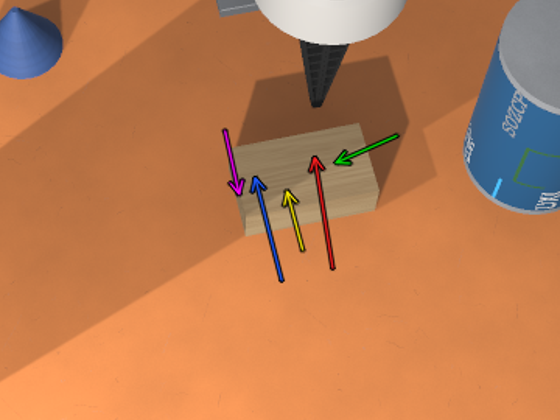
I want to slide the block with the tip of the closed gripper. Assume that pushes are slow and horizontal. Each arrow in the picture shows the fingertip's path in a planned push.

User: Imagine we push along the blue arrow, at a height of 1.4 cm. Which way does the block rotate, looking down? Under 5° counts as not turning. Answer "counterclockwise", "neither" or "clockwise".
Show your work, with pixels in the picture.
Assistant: The push goes from (281, 280) to (255, 177).
In the picture, it goes mostly up.
The center of mass is at (302, 179).
The push's line passes left of the center of mass.
Pushing up, left of the center of mass, turns it clockwise.
Answer: clockwise
